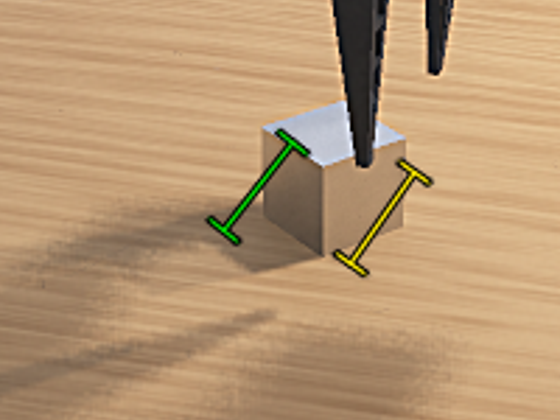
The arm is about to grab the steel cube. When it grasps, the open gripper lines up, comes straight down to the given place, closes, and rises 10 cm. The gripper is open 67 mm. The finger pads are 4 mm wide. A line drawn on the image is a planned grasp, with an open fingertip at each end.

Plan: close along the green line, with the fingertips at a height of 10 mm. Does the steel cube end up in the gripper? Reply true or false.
false
